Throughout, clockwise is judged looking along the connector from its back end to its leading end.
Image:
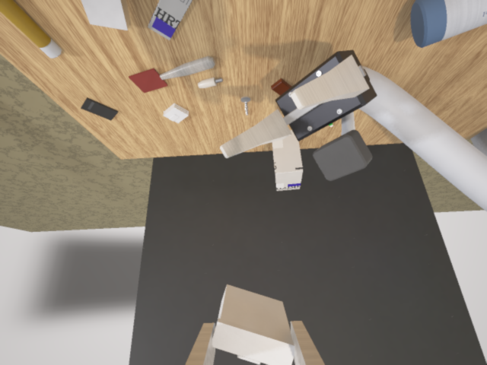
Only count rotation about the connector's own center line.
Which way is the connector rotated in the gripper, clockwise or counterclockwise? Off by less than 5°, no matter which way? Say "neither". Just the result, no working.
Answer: Clockwise
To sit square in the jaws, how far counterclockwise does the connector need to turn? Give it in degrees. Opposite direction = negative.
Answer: 19
